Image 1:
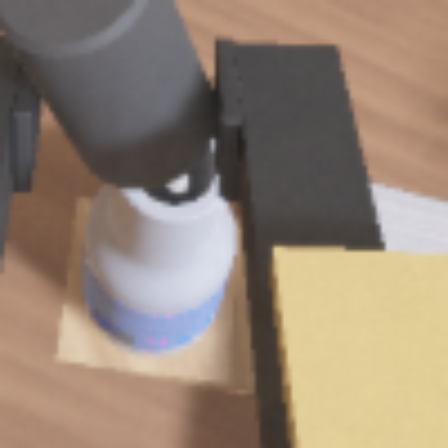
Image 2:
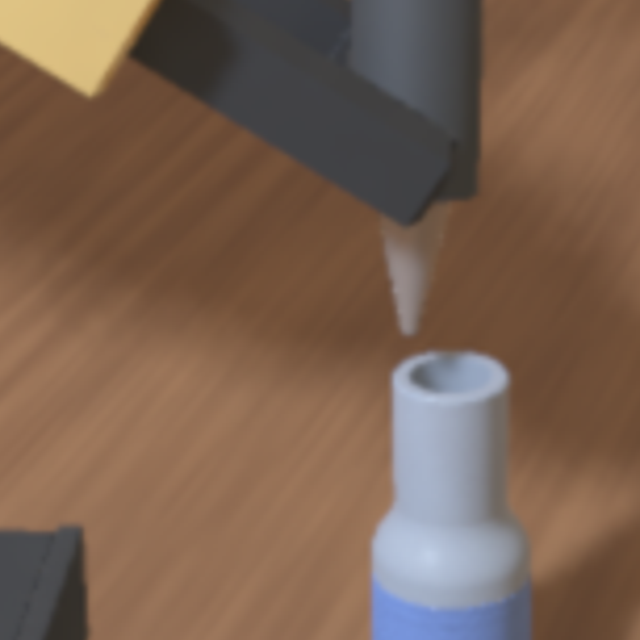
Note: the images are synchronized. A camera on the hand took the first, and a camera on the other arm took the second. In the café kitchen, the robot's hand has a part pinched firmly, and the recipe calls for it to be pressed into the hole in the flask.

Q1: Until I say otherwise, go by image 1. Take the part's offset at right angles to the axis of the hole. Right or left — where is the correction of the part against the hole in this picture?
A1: Left
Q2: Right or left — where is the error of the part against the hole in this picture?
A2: Right
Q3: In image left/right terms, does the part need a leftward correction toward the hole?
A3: Yes
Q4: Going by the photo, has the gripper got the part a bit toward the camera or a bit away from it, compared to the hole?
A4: A bit toward the camera, 6 mm.
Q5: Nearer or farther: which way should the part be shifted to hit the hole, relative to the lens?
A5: Farther
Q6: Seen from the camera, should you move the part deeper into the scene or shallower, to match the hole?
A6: Deeper
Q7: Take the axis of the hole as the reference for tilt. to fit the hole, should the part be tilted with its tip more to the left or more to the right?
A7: left
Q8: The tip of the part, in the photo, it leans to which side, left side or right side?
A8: right
